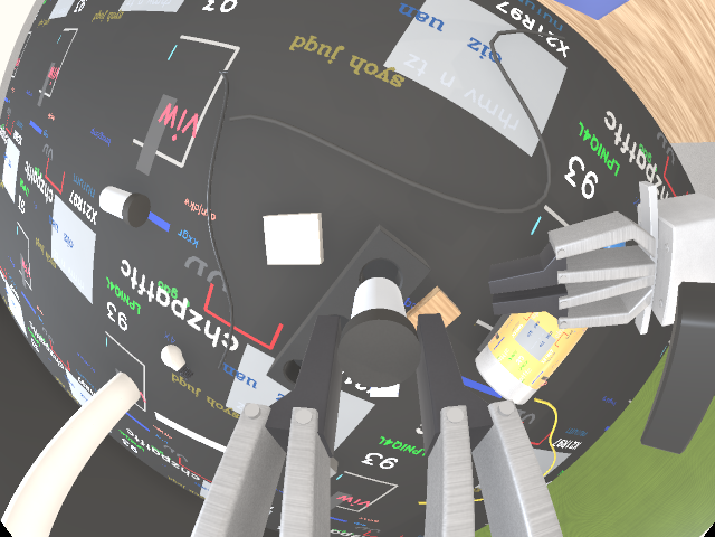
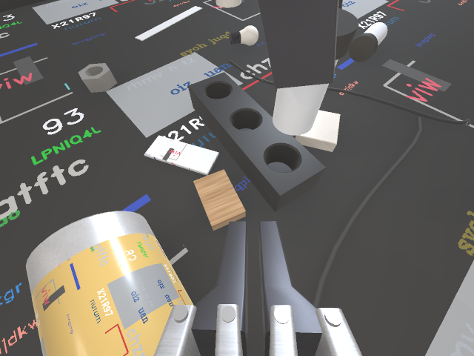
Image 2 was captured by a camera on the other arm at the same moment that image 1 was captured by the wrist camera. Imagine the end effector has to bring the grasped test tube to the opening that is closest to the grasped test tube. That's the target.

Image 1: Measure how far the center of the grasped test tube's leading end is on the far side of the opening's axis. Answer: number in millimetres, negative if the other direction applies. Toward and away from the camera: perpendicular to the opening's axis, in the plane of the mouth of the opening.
-0.4
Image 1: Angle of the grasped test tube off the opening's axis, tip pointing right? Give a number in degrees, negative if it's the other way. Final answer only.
0.2
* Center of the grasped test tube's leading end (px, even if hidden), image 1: (378, 298)
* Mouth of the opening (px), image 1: (381, 279)
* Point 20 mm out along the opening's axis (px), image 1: (381, 290)
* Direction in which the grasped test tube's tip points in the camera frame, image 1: [0.06, -0.24, 0.97]
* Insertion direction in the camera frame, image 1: [0.06, -0.24, 0.97]
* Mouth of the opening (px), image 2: (282, 157)
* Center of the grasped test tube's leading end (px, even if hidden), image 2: (292, 122)
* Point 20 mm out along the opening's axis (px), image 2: (287, 138)
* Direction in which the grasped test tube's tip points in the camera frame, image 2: [0.02, 0.53, 0.85]
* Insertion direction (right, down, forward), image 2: [0.02, 0.53, 0.85]
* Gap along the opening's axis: 32.8 mm
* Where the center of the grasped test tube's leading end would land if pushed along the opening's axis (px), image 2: (283, 154)
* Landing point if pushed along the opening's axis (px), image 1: (377, 279)
